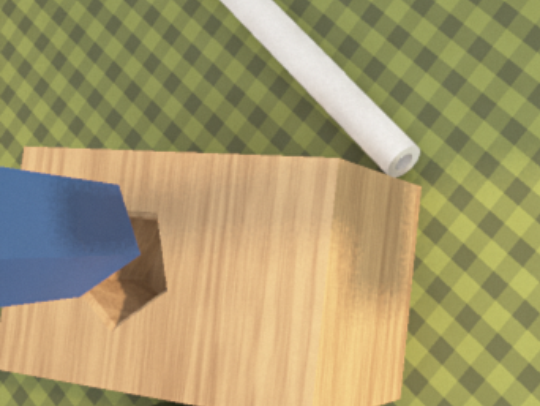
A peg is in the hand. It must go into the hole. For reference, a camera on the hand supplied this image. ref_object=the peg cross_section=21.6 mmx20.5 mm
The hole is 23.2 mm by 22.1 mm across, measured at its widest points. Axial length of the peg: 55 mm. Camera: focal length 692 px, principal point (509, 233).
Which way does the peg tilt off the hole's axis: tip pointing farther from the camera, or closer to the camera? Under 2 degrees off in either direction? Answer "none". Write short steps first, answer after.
If it were straight, the peg would be seen about 50° from end-on
It's seen about 31° from end-on
Its rear end leans 50 - 31 = 19° closer to the camera, so its tip points farther from the camera
So: farther
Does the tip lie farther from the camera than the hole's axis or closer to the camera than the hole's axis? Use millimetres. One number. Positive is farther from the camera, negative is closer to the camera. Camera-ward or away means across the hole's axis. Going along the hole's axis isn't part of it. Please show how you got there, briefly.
Tip at (81, 234), hole at (119, 264)
Gap along the axis ≈ 12.4 mm
Pushed straight in, it lands at (137, 239)
Its miss has a component of 14.8 px closer to the camera
Scale that way ≈ 3.88 px/mm
Offset = 14.8 / 3.88 = 3.8 mm
So: -3.8
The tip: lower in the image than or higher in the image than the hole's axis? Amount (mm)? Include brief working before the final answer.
Tip at (81, 234), hole at (119, 264)
Gap along the axis ≈ 12.4 mm
Pushed straight in, it lands at (137, 239)
Its miss has a component of 25.6 px up in the image
Scale that way ≈ 5.03 px/mm
Offset = 25.6 / 5.03 = 5.1 mm
So: 5.1 mm higher
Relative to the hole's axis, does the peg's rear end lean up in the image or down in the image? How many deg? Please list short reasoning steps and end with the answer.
Tip at (81, 234)
10 mm back along its center line: (44, 233)
If it were straight, that would be at (27, 229)
The difference has a component of 3.1 px down in the image
At about 5.97 px/mm, that's 3.1 / 5.97 = 0.5 mm
Its rear end leans asin(0.5 / 10) = 3° that way, so its tip points up in the image
So: 3 degrees down
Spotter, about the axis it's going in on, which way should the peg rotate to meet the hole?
Clockwise
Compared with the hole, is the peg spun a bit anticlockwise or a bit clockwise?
anticlockwise
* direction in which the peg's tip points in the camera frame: [-0.01, 0.01, 1.00]
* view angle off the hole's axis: 48 degrees
